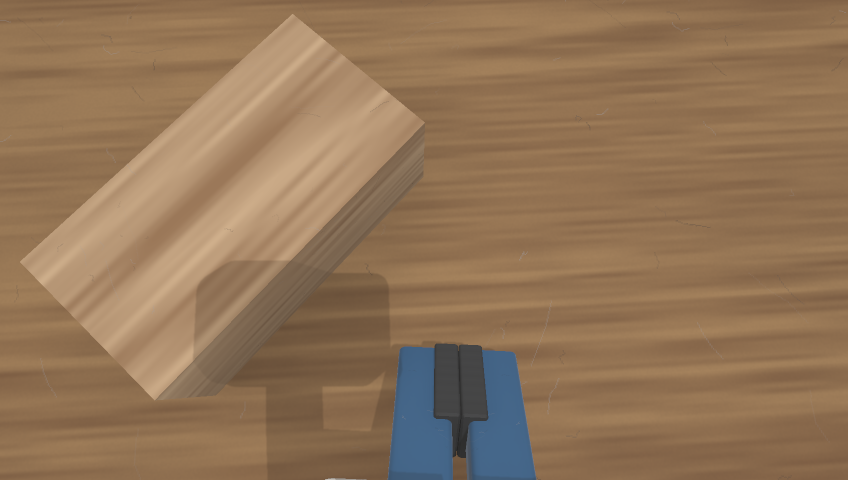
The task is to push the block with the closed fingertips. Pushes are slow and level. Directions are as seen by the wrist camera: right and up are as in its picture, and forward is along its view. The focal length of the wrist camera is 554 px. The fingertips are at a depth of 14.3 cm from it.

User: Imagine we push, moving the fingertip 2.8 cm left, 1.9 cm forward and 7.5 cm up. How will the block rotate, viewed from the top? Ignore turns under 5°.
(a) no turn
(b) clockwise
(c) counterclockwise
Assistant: c

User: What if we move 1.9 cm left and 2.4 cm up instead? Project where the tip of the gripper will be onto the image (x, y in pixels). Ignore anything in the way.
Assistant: (382, 272)
